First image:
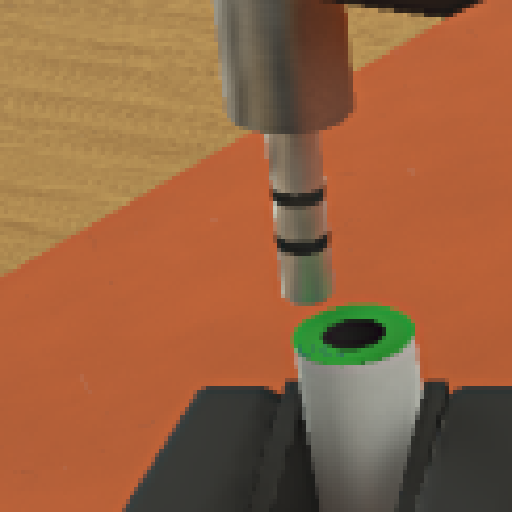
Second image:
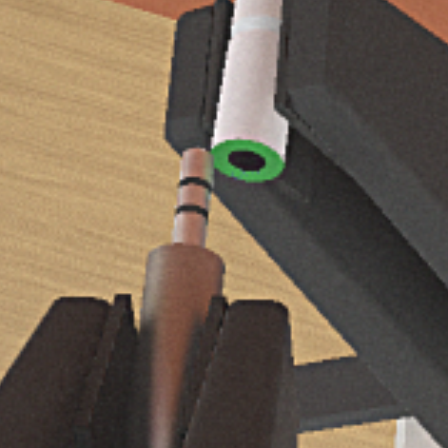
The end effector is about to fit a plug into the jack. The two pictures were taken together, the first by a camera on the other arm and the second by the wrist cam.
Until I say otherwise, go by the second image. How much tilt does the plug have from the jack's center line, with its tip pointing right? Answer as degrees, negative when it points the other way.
-3
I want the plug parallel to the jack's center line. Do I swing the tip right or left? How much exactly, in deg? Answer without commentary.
Right, 3 deg
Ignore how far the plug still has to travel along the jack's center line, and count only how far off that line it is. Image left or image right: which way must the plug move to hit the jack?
Image right
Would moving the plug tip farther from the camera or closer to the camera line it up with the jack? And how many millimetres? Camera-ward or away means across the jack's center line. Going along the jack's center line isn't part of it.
Farther, 1 mm
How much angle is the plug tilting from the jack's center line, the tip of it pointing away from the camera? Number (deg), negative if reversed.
+1
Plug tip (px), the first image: (308, 297)
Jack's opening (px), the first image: (353, 334)
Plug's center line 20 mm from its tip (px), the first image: (281, 18)
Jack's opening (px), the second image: (246, 160)
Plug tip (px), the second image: (199, 153)
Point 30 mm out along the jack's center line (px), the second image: (208, 405)
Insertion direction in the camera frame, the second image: [0.05, -0.90, 0.43]
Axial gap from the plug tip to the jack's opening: 1 mm
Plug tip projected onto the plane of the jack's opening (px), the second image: (199, 148)
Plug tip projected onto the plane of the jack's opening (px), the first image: (309, 306)
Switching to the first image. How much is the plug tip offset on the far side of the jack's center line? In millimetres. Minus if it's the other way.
+5
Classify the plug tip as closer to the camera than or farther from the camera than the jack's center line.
Farther
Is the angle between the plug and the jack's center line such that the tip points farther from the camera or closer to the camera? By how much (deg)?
Farther, 1 deg
